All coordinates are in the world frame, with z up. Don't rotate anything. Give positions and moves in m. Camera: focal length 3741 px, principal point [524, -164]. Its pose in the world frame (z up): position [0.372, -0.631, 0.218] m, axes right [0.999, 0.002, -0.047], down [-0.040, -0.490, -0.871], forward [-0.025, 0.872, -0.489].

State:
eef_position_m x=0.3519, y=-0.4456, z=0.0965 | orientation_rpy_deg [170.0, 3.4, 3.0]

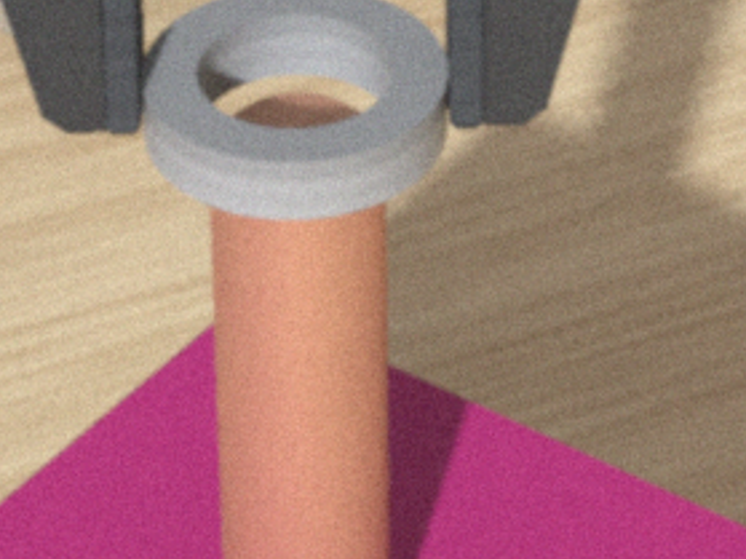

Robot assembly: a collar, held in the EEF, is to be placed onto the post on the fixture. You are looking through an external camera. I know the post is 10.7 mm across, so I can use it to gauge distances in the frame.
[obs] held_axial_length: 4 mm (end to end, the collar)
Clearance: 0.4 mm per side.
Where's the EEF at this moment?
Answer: x=0.3519, y=-0.4456, z=0.0965
